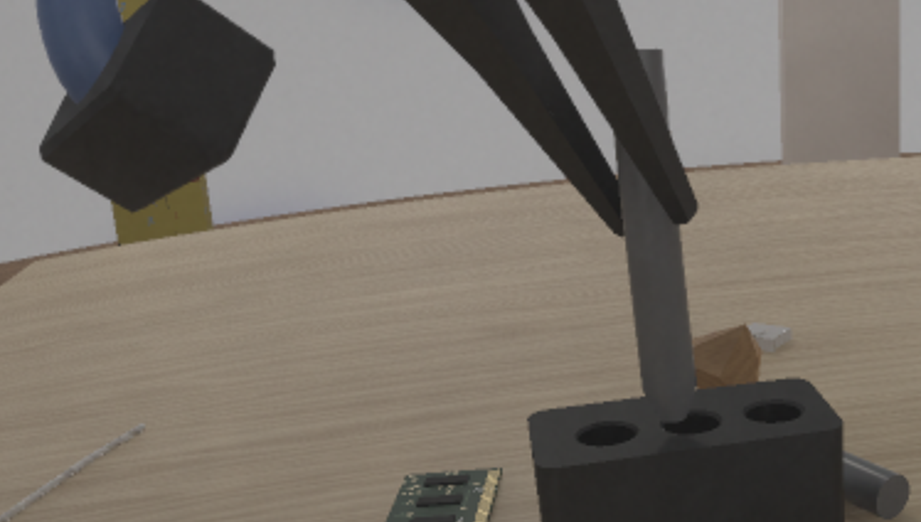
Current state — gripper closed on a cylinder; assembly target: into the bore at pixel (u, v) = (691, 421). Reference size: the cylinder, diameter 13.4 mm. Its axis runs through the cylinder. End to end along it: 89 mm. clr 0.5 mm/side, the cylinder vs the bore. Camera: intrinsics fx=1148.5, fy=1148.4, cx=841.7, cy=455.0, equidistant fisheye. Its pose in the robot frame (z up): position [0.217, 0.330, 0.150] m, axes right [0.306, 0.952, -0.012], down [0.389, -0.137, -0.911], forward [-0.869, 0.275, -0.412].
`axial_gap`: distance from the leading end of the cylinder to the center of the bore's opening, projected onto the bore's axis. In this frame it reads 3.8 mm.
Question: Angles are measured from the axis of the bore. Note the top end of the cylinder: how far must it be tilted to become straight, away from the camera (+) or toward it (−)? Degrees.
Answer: -8.5°
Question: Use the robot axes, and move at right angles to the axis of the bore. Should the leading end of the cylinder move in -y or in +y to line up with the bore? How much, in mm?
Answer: +y, 5 mm
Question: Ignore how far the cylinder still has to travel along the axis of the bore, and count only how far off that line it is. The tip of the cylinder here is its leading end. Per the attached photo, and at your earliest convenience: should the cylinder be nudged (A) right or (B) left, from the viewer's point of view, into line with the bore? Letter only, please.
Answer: A
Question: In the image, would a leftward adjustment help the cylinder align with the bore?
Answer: No
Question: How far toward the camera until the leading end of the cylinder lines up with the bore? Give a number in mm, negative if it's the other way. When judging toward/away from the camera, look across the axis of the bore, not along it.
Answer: -7
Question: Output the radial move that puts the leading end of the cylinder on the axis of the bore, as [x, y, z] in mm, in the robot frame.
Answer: [-6.1, 5.3, 0.0]
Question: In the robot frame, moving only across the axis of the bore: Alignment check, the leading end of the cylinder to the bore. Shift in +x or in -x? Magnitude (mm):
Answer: -x, 6 mm
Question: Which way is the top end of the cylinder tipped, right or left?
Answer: It's tipped left.
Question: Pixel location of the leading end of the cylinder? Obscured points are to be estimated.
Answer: (673, 419)
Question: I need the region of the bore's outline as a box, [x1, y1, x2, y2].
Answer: [662, 411, 719, 433]
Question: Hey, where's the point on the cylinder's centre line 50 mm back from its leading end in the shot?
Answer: (650, 214)
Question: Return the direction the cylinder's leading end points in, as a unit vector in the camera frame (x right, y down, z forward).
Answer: [0.08, 0.96, 0.28]
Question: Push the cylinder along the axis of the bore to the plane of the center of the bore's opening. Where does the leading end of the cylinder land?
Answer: (674, 433)
